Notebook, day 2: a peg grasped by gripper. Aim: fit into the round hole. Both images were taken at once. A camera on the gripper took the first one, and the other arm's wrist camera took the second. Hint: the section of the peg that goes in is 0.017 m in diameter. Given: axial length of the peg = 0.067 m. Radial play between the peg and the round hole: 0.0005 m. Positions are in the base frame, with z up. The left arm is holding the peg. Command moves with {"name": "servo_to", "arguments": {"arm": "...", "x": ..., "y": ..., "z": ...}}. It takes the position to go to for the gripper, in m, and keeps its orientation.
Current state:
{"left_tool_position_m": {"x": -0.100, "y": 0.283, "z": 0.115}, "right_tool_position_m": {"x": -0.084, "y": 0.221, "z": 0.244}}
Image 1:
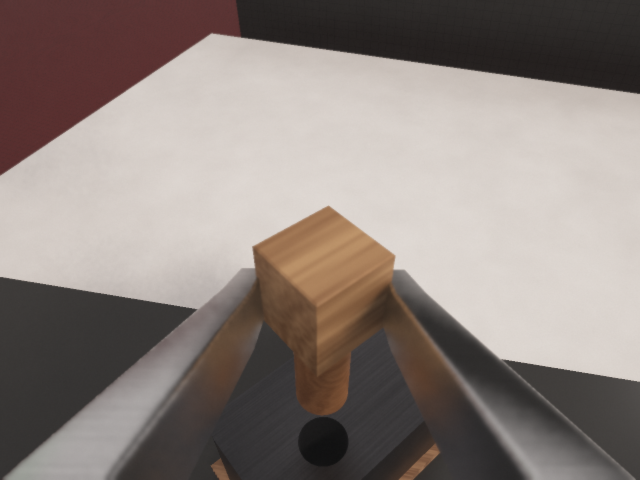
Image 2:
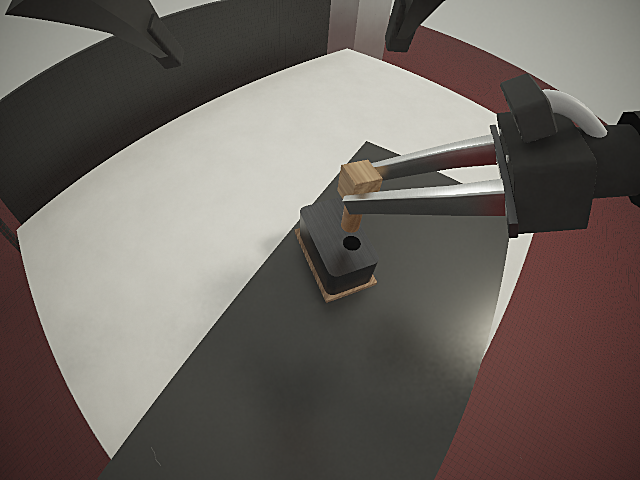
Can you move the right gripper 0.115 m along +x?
{"name": "servo_to", "arguments": {"arm": "right", "x": 0.031, "y": 0.221, "z": 0.244}}
